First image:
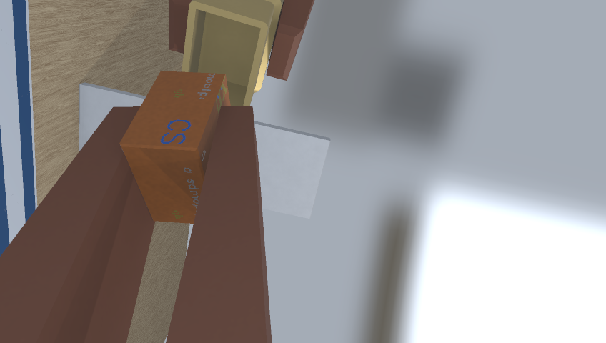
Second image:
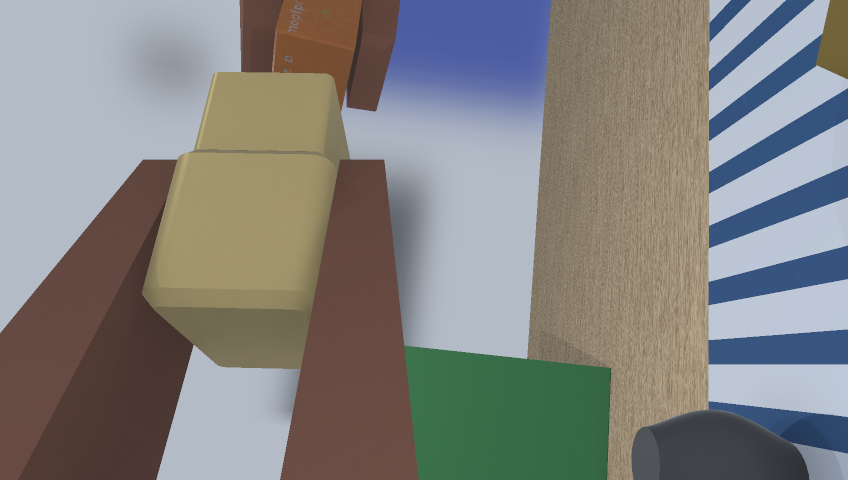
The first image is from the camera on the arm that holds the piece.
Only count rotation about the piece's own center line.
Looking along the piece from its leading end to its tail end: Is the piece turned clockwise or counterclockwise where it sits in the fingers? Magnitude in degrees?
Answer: 0.5 degrees clockwise
